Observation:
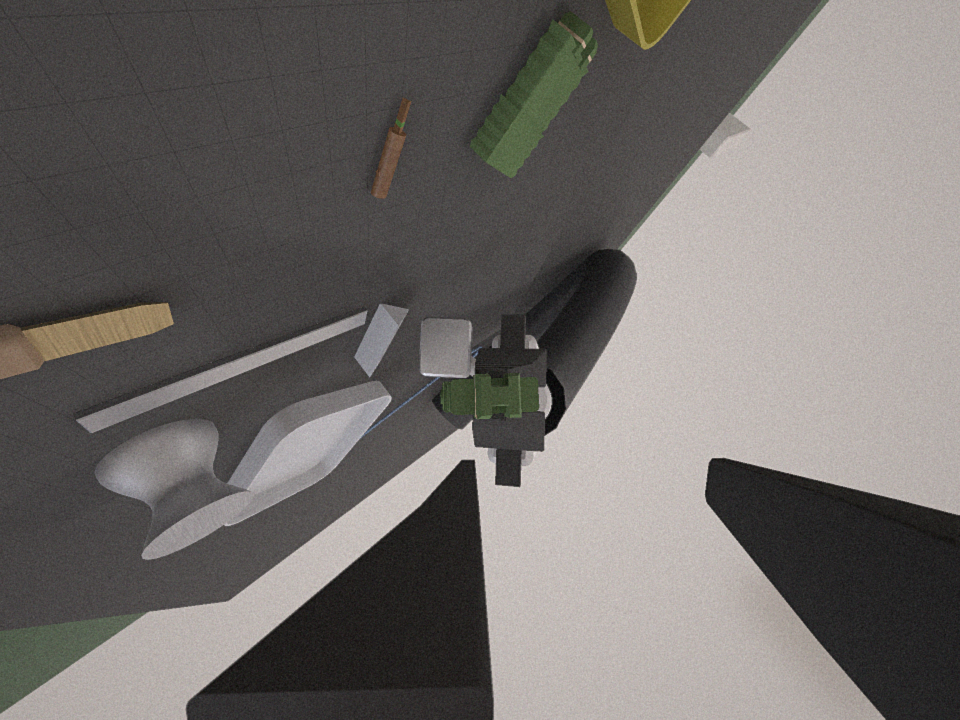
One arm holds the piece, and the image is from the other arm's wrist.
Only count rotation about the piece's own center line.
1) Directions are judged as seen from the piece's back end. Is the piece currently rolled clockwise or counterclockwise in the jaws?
clockwise
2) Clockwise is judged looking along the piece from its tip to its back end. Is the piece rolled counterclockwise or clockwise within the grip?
counterclockwise
